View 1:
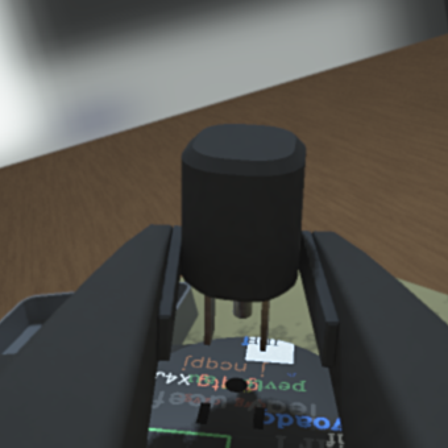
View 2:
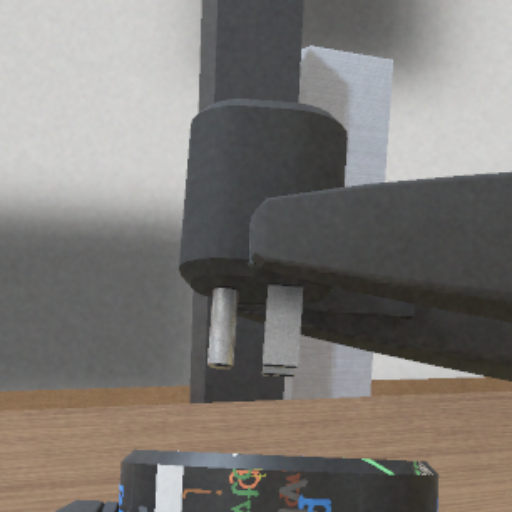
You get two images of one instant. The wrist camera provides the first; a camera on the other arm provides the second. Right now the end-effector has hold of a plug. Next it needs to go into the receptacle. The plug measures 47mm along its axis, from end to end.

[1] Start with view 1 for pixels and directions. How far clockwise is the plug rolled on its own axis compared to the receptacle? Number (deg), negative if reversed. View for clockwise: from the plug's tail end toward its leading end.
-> +1
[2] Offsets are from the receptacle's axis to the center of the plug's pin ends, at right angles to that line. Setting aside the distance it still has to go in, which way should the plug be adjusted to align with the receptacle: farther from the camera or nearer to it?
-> Nearer
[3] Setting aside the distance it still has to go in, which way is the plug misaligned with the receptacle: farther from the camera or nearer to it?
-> Farther
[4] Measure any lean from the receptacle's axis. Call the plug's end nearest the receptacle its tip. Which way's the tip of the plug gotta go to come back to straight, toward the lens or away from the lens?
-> Toward
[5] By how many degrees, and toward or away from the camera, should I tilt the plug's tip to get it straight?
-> 2 degrees, toward the camera.
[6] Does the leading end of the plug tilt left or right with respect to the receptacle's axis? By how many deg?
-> 1 degree left
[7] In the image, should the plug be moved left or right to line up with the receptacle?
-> Left
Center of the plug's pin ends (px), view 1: (239, 328)
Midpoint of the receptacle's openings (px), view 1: (233, 400)
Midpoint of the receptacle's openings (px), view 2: (280, 455)
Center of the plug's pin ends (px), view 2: (251, 370)
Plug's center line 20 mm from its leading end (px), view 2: (259, 264)
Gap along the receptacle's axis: 15.6 mm
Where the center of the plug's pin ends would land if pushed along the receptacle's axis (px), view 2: (248, 454)
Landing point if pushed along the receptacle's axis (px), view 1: (238, 385)
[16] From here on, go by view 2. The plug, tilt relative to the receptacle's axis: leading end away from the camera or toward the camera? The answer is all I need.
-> Toward
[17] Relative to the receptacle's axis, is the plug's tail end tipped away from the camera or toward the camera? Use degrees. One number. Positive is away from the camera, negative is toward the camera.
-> +2
